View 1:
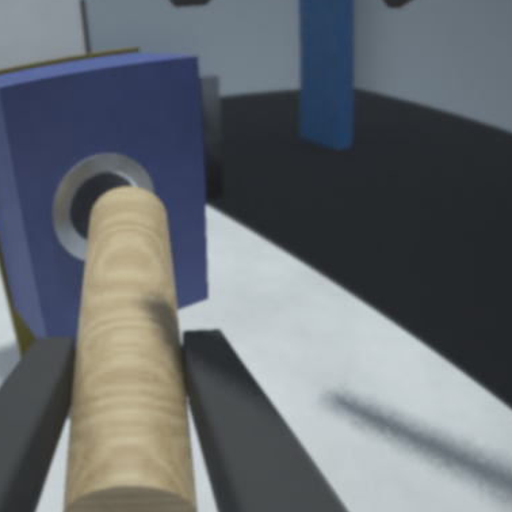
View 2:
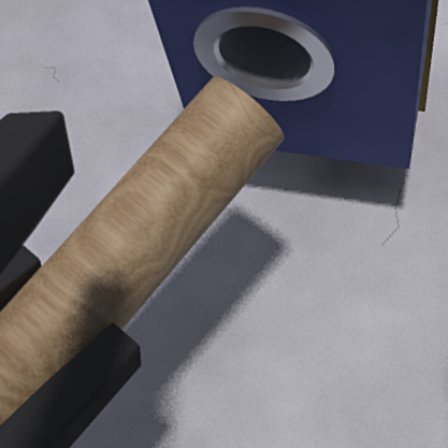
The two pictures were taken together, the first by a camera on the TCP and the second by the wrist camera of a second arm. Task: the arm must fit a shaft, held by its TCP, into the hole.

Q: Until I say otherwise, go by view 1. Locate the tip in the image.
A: (128, 220)
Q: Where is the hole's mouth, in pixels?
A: (106, 209)
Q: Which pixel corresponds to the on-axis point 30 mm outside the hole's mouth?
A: (146, 233)
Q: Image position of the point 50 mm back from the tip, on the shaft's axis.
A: (129, 313)
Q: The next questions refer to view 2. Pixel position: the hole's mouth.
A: (263, 59)
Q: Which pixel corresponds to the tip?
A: (247, 109)
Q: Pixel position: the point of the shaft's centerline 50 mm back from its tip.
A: (125, 249)
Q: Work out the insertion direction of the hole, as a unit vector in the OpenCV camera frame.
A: [0.17, -0.84, 0.51]
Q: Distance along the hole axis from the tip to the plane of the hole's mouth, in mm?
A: 19 mm
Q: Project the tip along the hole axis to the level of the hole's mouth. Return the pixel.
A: (262, 56)
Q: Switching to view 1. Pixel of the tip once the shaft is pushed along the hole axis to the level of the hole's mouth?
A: (104, 206)
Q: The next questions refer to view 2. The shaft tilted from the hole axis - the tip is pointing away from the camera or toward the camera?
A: Toward
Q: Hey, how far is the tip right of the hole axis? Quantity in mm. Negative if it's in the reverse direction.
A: -1
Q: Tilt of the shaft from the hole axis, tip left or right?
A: Right
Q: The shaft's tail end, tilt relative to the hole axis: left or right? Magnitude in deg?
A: Left, 25 degrees
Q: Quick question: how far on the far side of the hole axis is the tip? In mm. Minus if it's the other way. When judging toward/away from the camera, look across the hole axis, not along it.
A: -1
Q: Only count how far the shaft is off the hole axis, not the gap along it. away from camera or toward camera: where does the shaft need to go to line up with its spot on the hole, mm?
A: away from camera, 1 mm
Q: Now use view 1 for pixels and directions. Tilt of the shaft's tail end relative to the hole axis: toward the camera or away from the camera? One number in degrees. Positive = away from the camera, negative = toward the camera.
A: -17
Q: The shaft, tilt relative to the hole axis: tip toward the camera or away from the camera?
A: Away
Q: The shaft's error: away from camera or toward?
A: Toward the camera.
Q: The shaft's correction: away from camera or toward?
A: Away from the camera.
